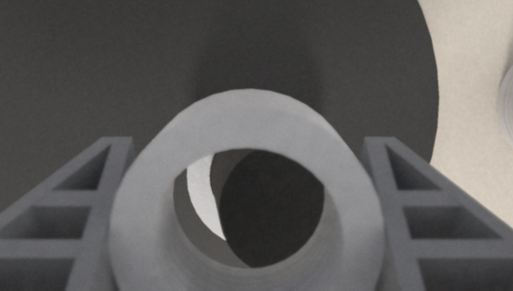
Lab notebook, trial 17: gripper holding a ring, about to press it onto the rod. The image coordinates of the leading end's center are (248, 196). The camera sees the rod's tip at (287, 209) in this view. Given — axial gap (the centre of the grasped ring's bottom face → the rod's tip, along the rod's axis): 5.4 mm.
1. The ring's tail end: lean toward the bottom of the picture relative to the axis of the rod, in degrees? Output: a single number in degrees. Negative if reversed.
5
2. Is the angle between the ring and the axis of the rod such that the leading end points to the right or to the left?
right
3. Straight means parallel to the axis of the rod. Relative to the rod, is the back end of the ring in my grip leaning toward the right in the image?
No
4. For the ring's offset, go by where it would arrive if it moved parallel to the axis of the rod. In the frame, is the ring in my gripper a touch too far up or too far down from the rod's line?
up
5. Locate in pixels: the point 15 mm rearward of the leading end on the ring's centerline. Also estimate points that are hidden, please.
(247, 232)
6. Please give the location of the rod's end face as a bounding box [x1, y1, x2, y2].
[218, 141, 354, 276]
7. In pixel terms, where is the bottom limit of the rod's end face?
(287, 276)
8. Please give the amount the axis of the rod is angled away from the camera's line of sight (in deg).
16 degrees
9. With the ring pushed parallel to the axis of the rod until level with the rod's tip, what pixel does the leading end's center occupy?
(245, 189)
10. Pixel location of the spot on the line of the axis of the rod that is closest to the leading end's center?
(293, 217)
